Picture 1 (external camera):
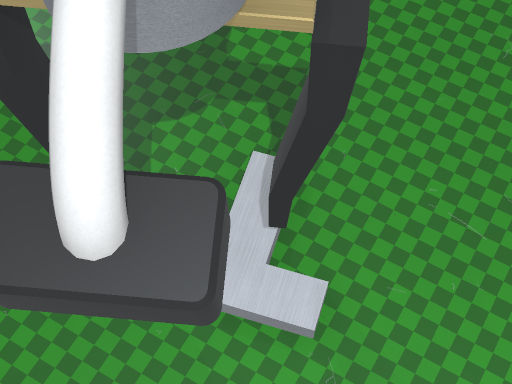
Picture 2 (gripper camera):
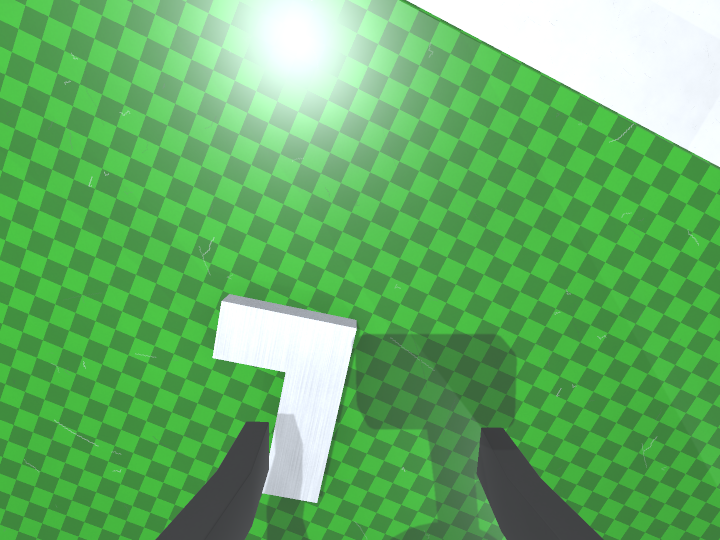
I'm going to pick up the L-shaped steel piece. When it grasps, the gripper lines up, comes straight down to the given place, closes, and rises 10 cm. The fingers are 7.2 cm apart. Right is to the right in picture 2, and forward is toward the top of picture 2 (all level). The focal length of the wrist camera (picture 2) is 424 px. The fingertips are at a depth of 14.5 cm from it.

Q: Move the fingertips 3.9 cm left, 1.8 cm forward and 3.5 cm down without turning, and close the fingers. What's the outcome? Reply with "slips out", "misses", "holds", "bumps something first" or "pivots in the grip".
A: holds

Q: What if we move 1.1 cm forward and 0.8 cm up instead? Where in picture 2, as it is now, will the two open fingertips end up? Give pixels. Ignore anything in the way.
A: [262, 431] and [488, 437]
